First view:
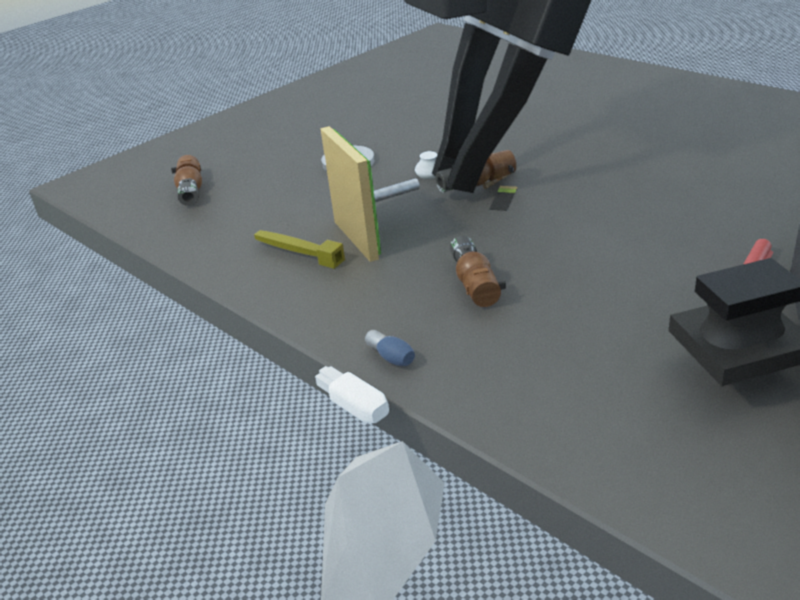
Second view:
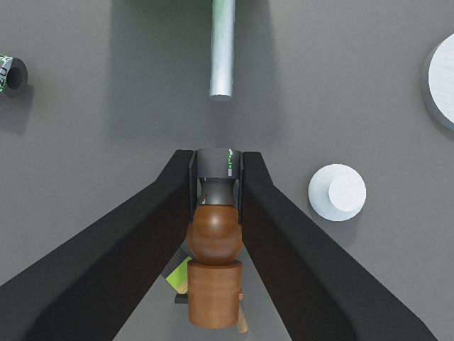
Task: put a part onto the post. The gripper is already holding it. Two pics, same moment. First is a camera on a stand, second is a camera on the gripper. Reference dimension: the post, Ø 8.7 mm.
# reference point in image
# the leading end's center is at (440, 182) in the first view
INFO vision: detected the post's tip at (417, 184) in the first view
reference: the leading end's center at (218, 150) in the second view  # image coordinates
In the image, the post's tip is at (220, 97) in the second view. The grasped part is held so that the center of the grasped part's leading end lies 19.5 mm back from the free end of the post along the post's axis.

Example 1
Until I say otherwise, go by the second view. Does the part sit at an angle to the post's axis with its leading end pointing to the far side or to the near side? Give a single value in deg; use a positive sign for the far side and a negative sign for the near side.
0.0

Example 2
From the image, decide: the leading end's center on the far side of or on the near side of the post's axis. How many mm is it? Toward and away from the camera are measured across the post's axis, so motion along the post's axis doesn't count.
4.1 mm to the far side

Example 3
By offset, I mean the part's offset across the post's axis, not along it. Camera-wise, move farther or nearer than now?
Nearer
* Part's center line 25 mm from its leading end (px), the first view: (468, 173)
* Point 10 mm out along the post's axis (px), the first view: (428, 180)
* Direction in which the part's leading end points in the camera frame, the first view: [-0.90, 0.31, -0.31]
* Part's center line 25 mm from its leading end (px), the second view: (216, 215)
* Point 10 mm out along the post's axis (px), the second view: (220, 124)
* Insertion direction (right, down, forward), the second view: [0.03, -1.00, 0.06]
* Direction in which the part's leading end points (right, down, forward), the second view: [0.03, -1.00, 0.06]
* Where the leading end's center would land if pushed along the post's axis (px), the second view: (219, 100)
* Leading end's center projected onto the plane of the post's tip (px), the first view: (417, 189)
